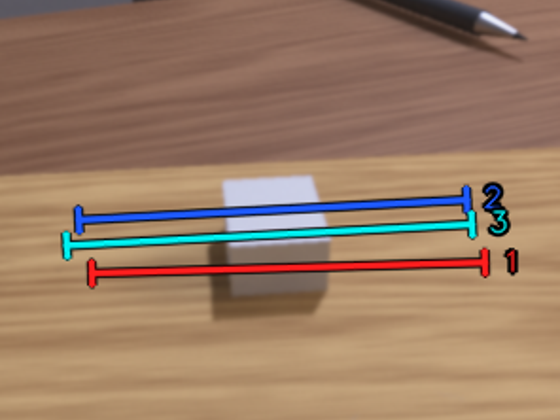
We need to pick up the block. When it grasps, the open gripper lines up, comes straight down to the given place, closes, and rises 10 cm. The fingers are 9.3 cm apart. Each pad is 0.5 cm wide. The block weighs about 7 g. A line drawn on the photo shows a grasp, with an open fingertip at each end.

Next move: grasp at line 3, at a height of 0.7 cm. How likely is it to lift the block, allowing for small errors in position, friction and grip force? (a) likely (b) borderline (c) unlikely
a
